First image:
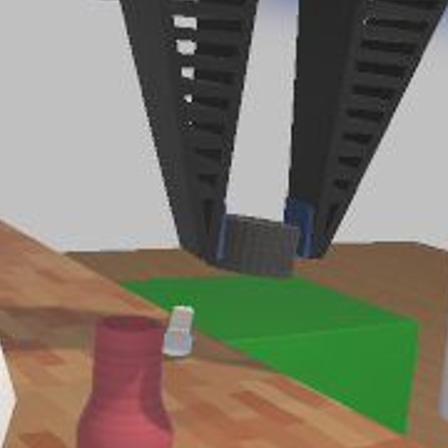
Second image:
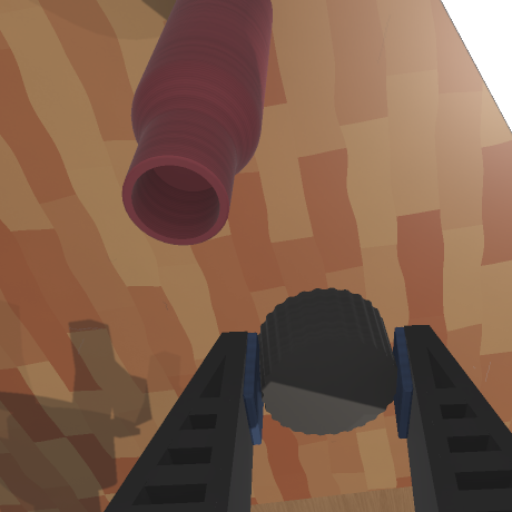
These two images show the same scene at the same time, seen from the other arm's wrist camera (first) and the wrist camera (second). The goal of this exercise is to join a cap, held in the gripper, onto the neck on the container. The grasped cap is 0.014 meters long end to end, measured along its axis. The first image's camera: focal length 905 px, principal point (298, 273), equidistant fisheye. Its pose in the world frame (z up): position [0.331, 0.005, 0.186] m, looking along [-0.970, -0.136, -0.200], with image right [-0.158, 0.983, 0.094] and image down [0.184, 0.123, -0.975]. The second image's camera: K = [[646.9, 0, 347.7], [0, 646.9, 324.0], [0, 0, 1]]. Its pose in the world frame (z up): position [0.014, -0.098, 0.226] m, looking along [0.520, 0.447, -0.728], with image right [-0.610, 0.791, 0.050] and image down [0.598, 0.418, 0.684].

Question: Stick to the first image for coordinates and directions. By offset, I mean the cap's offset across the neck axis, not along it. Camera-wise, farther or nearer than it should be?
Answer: Nearer

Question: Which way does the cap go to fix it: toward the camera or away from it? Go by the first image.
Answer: Away from the camera, 6.8 mm.
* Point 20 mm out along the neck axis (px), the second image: (159, 266)
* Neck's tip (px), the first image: (129, 323)
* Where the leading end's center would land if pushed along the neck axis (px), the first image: (242, 337)

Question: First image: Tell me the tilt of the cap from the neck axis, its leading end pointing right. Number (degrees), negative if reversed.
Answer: -5

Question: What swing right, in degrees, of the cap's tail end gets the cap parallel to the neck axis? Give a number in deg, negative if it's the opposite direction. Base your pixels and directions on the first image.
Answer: -5
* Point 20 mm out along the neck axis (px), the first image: (133, 256)
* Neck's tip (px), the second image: (176, 203)
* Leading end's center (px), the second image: (321, 338)
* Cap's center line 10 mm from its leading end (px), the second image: (328, 374)
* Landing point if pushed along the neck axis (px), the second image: (320, 274)
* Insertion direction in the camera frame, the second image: [-0.05, -0.68, 0.73]
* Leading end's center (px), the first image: (248, 269)

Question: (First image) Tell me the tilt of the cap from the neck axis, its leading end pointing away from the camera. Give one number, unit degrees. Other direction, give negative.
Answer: -4

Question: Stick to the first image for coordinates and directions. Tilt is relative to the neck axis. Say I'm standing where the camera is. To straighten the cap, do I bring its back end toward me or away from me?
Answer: Toward
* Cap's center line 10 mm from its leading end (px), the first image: (254, 234)
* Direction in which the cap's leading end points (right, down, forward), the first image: [-0.17, 0.98, 0.12]
